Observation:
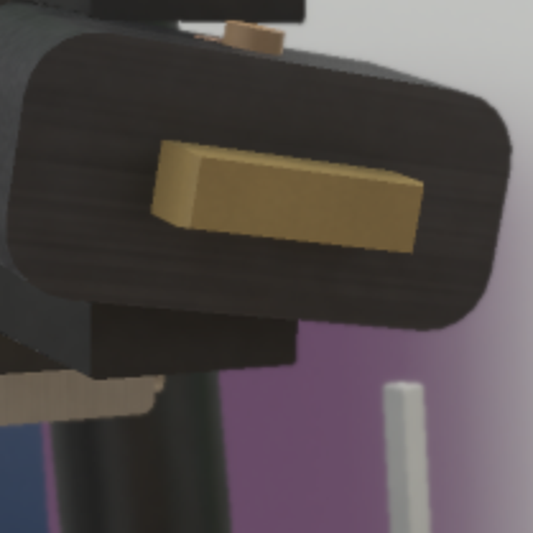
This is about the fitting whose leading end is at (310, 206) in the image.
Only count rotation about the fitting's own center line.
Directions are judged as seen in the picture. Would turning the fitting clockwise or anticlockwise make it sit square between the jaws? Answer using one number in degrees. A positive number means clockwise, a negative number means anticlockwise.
-8
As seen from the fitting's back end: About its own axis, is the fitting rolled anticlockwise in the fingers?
Yes
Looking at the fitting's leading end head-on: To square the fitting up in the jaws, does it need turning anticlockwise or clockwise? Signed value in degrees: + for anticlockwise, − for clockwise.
8
